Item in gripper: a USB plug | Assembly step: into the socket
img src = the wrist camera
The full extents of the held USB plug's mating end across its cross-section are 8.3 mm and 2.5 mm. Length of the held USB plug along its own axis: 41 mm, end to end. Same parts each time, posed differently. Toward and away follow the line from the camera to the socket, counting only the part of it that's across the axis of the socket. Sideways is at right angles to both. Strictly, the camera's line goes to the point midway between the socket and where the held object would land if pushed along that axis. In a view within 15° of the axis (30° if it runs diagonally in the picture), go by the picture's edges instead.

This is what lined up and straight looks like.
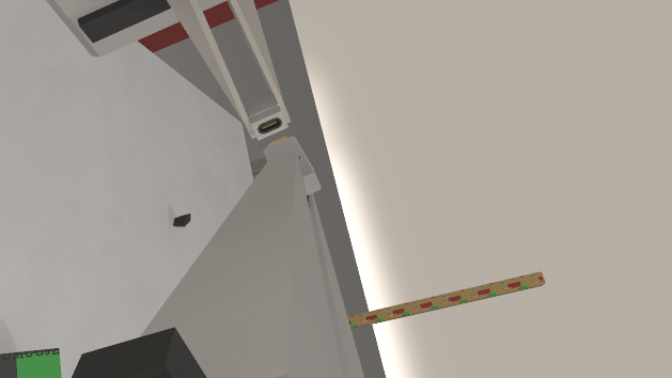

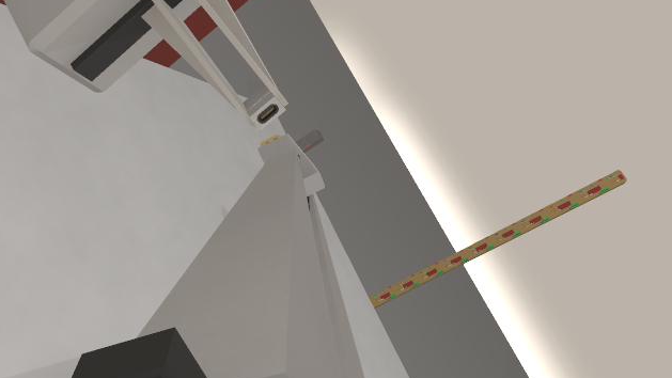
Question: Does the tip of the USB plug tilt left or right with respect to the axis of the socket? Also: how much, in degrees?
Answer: Left, 4°
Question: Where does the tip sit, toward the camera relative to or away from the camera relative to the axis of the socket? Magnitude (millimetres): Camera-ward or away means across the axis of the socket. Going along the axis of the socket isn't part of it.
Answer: Away, 0.9 mm
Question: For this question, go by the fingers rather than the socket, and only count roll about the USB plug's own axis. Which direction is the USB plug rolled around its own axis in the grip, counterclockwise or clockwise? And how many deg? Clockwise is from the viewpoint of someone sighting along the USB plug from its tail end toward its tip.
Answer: 0°
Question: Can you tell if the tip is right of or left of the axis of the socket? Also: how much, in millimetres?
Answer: Left, 4.2 mm
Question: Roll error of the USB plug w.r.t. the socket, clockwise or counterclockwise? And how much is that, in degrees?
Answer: Clockwise, 17°
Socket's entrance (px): (267, 113)
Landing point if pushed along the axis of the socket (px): (260, 120)

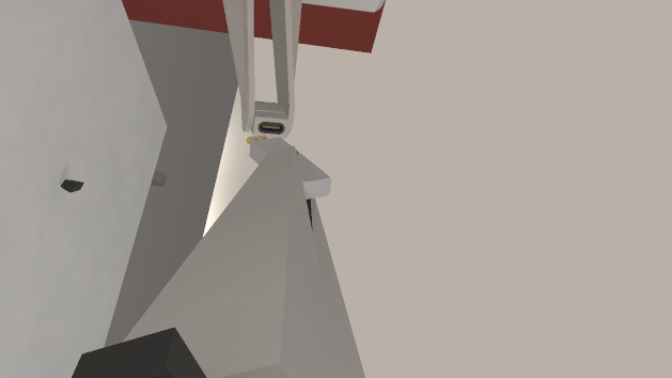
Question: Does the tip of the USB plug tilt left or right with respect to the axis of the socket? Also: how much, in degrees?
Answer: Left, 15°
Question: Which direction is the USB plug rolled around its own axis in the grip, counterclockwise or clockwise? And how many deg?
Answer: Clockwise, 25°
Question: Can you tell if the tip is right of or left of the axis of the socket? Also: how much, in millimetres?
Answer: Left, 6.9 mm
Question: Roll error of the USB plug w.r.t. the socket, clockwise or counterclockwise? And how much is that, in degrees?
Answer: Counterclockwise, 3°
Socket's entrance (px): (271, 128)
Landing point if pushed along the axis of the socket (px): (253, 131)

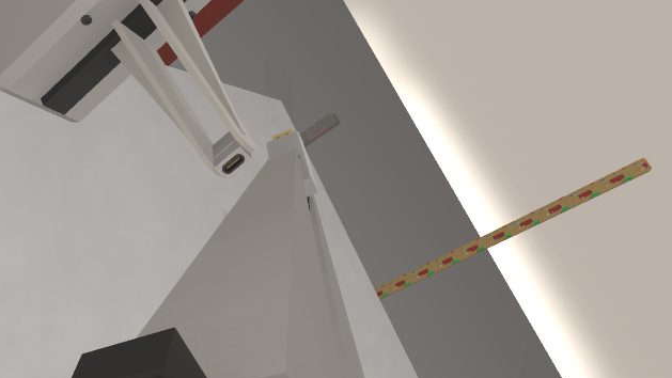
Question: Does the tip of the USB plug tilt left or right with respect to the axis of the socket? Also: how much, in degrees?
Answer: Right, 4°
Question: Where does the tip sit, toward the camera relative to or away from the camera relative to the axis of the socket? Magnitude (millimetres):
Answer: Toward, 9.4 mm
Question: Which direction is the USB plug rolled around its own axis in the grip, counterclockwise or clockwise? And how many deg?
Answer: 0°
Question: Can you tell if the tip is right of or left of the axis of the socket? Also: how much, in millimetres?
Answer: Right, 21.3 mm
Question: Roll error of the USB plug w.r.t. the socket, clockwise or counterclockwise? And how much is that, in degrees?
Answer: Clockwise, 18°
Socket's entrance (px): (233, 164)
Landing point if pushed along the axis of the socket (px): (279, 127)

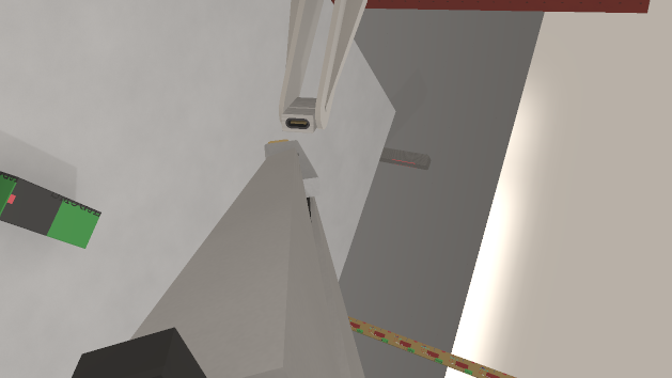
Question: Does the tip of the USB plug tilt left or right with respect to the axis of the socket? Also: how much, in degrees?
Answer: Left, 28°
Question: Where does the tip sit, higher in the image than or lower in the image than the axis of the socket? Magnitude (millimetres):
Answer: Higher, 1.6 mm
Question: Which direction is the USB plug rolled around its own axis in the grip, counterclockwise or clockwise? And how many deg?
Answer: Clockwise, 18°
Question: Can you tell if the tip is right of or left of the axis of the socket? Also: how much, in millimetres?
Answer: Left, 0.3 mm
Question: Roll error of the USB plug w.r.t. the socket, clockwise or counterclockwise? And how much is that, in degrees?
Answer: Counterclockwise, 1°
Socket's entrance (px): (297, 123)
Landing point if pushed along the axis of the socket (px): (296, 119)

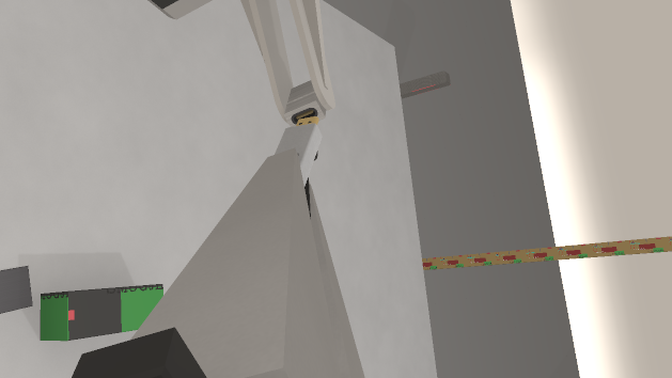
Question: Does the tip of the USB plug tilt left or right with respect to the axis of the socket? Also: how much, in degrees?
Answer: Right, 6°
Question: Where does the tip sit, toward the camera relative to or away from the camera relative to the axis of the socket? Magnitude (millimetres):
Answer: Toward, 0.6 mm
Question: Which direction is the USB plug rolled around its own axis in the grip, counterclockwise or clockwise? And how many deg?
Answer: Clockwise, 2°
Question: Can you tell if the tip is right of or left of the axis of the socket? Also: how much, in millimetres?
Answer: Right, 1.8 mm
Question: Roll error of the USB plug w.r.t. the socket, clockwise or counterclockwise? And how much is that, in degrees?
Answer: Clockwise, 7°
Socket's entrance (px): (304, 116)
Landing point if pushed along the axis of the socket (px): (309, 115)
